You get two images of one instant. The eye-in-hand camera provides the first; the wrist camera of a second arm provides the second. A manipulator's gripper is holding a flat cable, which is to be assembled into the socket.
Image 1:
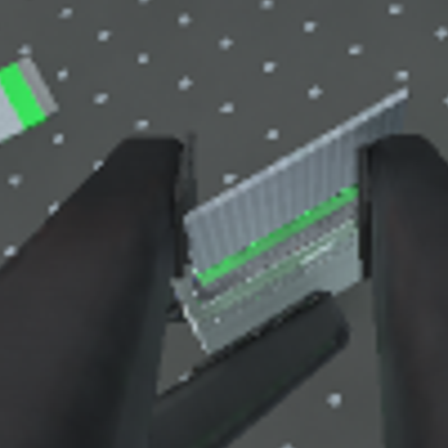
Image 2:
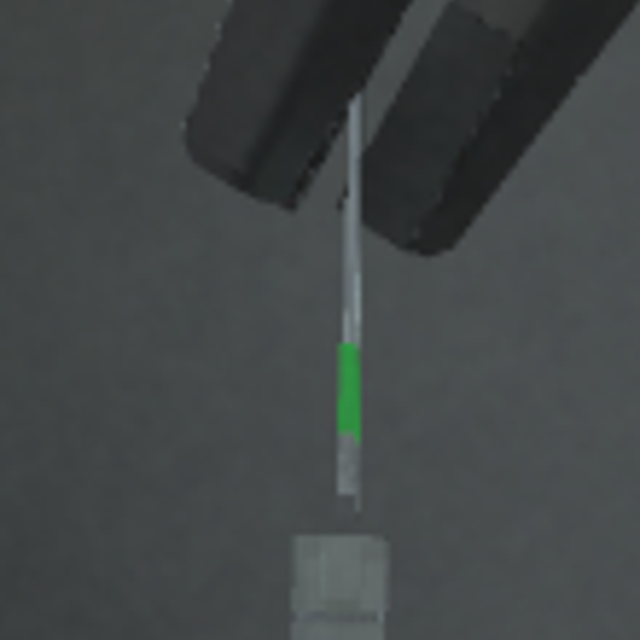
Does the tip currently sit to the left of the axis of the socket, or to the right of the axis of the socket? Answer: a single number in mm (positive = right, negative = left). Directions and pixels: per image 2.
0.2

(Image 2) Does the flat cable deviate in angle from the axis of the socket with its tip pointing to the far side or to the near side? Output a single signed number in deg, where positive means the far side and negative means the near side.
0

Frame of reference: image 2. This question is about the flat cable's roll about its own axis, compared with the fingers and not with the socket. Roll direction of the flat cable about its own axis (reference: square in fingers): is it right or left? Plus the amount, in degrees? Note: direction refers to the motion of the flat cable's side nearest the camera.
31 degrees right

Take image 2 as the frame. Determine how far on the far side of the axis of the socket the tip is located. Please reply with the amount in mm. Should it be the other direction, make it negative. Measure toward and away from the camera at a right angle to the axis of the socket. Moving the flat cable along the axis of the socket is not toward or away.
0.0
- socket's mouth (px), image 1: (295, 236)
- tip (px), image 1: (296, 233)
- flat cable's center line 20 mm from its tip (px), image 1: (295, 194)
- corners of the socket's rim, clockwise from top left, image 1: (190, 282), (386, 169), (398, 189), (202, 303)
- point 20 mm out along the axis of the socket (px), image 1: (294, 198)
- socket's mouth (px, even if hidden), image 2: (343, 548)
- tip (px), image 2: (347, 507)
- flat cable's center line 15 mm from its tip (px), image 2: (352, 298)
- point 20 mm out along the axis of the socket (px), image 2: (350, 270)
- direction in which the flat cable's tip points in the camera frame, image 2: [-0.03, 1.00, -0.06]
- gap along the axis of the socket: 2.9 mm
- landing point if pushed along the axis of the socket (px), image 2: (346, 548)
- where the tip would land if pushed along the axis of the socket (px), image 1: (296, 238)
